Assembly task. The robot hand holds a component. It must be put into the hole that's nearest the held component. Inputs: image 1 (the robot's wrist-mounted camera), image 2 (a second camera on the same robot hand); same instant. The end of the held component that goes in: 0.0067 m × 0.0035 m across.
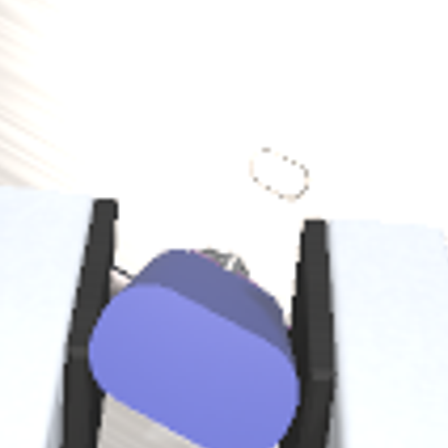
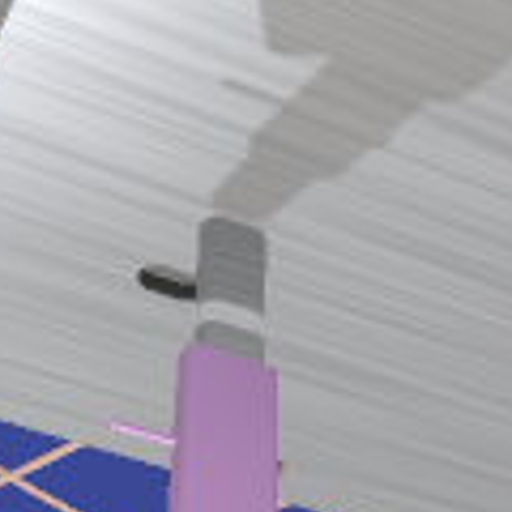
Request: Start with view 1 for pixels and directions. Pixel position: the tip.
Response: (221, 269)
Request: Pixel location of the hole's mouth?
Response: (279, 174)
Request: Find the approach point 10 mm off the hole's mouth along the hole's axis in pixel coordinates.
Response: (280, 174)
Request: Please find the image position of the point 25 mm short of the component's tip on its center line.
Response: (216, 290)
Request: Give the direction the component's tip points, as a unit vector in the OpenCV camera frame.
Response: [0.04, 0.19, 0.98]
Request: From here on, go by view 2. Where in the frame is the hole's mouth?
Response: (172, 283)
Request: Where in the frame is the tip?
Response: (233, 232)
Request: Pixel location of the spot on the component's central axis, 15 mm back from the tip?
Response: (228, 356)
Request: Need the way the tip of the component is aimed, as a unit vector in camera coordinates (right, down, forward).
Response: [0.04, -0.82, 0.57]
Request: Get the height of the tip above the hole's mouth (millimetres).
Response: 2.8
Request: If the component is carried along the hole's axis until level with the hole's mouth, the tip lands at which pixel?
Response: (233, 211)
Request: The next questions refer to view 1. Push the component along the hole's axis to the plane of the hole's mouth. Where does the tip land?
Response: (222, 267)
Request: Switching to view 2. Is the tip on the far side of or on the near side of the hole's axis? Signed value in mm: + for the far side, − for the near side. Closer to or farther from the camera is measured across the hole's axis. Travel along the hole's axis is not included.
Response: -11.4
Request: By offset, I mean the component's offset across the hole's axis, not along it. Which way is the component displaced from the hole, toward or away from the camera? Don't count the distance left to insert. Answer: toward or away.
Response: toward
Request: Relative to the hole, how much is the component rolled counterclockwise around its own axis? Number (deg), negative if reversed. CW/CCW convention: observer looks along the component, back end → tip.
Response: 1
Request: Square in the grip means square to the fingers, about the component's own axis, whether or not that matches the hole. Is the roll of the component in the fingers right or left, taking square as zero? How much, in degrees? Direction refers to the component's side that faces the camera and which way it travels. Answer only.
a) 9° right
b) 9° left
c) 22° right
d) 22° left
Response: c
